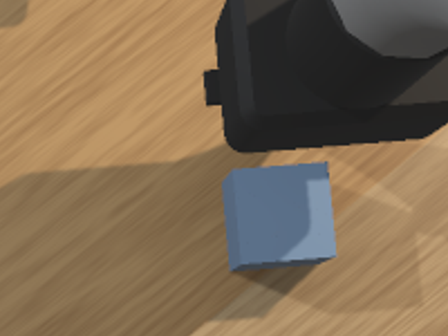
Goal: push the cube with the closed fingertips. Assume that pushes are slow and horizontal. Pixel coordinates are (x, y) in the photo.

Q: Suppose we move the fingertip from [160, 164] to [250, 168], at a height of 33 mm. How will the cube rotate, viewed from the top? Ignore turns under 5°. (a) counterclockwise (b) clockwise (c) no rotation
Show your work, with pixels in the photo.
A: In the photo, it goes mostly right.
The center of mass is at [277, 218]. Projected to the push's height, it's at [281, 214].
The push's line passes above the center of mass.
Pushing right, above the center of mass, turns it clockwise.
Answer: b
